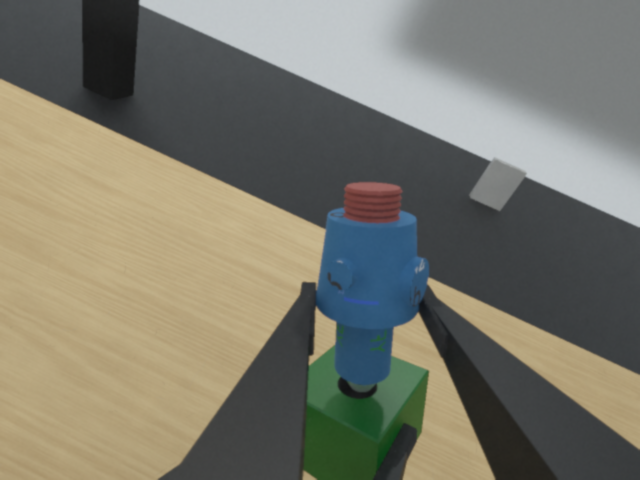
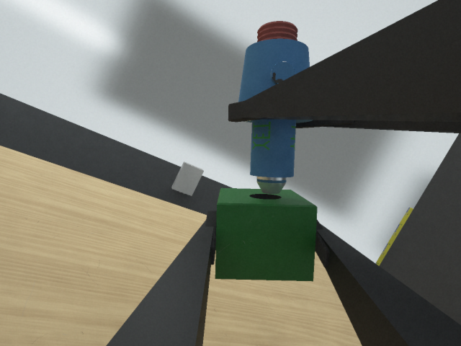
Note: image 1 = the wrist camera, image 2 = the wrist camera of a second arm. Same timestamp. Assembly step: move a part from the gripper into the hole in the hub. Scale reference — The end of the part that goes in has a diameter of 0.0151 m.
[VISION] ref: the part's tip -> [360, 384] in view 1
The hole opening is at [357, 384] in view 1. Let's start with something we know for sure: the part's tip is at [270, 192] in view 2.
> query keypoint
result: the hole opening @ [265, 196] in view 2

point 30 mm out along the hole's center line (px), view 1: [361, 320]
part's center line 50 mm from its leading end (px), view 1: [368, 270]
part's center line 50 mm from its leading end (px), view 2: [274, 93]
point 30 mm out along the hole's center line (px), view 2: [267, 138]
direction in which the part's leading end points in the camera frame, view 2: [-0.03, 1.00, 0.08]
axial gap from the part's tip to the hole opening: 2 mm
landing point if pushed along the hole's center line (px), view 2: [270, 197]
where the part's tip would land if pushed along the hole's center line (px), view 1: [360, 389]

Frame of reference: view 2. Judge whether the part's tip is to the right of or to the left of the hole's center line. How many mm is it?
right, 3 mm

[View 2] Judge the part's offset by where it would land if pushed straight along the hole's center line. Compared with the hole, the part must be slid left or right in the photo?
Left

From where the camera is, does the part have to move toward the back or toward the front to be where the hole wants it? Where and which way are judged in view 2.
back
